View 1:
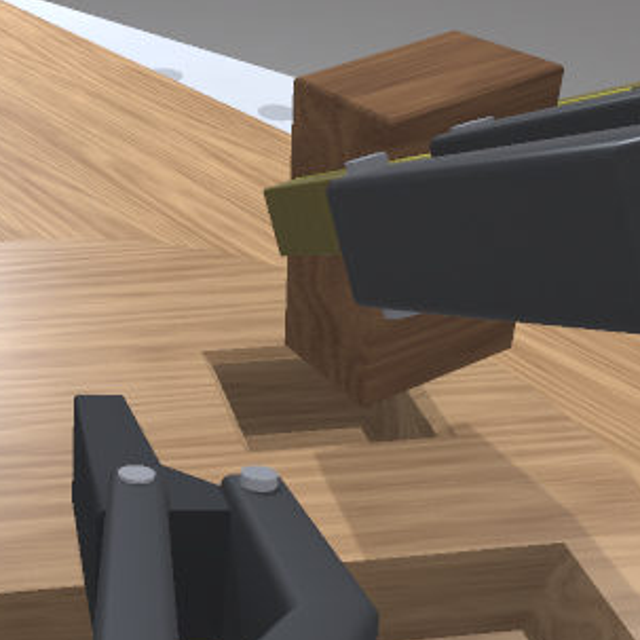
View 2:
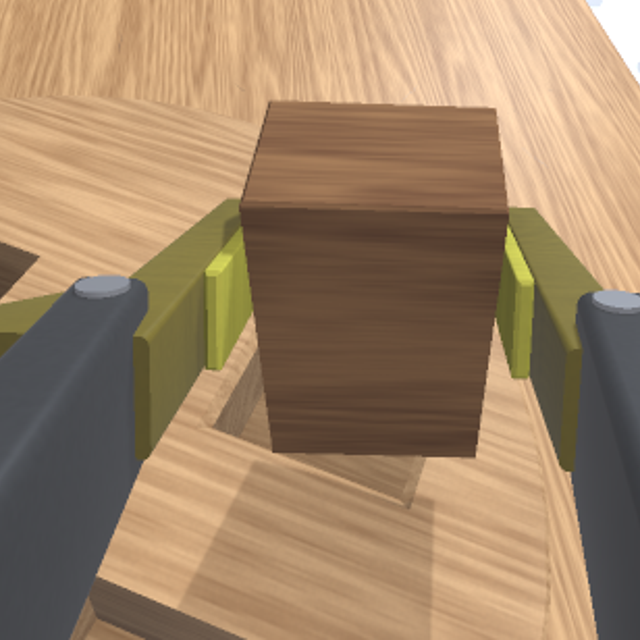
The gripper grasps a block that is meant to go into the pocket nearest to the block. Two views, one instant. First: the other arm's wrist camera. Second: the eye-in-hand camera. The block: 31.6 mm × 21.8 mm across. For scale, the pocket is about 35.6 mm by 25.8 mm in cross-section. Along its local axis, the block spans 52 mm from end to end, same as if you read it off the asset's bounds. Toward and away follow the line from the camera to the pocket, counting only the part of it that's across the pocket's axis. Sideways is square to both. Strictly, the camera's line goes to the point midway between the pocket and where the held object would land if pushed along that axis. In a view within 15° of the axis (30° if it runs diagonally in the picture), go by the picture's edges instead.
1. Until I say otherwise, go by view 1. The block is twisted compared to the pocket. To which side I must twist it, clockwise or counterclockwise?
Clockwise

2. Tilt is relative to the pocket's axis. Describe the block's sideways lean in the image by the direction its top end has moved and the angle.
Left, 7.3°

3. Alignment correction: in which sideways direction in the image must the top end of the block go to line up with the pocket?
Right

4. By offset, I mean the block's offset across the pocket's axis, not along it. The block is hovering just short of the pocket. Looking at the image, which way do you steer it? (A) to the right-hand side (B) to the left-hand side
B
